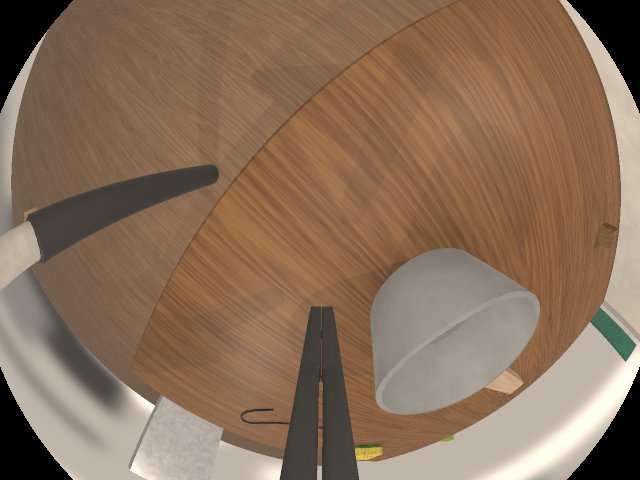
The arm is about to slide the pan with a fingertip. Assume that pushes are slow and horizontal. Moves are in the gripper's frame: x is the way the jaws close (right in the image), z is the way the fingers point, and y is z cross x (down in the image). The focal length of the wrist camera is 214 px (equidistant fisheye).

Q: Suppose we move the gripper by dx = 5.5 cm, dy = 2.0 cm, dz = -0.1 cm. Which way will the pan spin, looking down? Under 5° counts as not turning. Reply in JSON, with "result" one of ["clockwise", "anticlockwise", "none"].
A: {"result": "none"}

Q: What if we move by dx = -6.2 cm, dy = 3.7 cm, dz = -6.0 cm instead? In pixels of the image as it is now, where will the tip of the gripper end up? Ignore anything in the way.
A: (199, 428)

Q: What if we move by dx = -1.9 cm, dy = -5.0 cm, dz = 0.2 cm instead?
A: (274, 222)

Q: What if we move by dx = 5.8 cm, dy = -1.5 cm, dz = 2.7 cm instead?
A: (417, 261)
